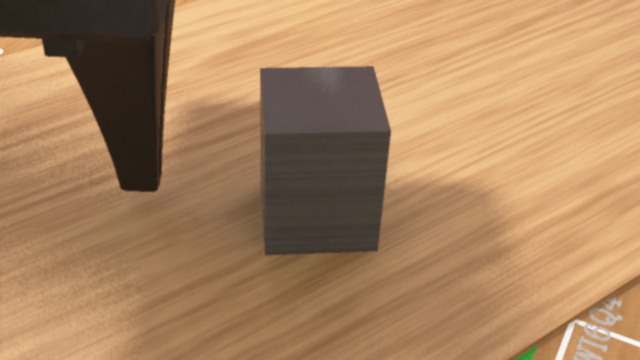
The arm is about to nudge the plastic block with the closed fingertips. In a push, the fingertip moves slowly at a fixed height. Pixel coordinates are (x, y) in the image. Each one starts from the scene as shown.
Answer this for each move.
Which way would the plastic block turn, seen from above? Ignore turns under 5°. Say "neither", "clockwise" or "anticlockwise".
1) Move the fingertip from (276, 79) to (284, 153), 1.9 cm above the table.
anticlockwise
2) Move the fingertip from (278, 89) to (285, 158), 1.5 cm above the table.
anticlockwise
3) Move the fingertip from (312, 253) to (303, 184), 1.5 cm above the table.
clockwise
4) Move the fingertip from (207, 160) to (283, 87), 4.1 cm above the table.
clockwise
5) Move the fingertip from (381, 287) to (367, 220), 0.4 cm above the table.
anticlockwise
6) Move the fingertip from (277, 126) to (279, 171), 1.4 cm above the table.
anticlockwise
